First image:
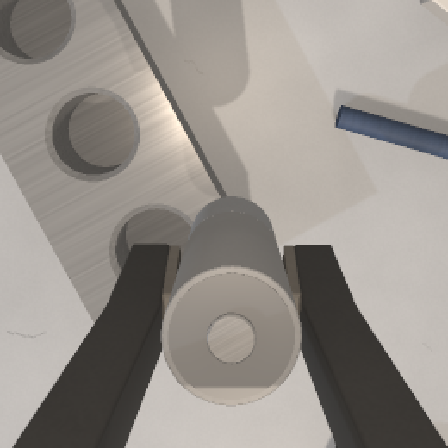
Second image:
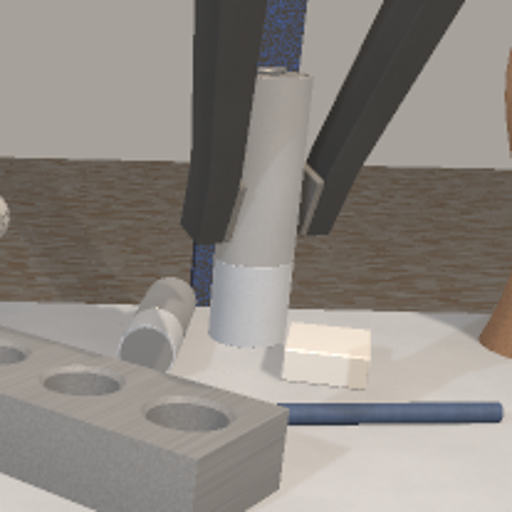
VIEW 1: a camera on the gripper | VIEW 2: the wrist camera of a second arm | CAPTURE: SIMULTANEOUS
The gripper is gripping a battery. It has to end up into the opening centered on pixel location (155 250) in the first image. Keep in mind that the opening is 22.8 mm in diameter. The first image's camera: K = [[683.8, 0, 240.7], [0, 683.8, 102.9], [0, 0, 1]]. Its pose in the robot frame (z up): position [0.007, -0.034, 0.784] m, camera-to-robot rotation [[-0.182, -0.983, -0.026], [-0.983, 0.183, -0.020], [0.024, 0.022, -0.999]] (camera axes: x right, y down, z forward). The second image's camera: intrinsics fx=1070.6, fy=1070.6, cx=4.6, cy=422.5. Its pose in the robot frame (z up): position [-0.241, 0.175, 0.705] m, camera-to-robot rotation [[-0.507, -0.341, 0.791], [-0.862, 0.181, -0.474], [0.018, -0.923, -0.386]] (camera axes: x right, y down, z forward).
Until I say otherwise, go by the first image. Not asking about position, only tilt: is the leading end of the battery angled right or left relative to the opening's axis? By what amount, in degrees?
right, 1°
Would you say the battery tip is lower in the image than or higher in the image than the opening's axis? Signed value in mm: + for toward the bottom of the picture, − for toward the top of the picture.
-7.3
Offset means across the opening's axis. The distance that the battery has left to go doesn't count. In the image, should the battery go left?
Yes
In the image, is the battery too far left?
No
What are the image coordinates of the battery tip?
(231, 237)
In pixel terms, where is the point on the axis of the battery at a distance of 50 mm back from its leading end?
(231, 296)
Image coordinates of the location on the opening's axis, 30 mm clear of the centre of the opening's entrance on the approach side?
(142, 281)
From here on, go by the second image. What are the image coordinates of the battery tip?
(246, 337)
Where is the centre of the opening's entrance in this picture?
(187, 412)
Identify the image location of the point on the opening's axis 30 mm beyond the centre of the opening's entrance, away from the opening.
(197, 306)
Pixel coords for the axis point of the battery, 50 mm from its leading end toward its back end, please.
(263, 154)
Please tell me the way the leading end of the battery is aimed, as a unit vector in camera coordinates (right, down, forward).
[0.00, 0.92, 0.38]
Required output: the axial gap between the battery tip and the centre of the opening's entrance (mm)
17.4 mm
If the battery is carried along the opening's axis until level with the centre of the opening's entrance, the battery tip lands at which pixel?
(239, 395)
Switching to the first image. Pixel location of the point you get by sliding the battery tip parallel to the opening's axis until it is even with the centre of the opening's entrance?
(231, 224)
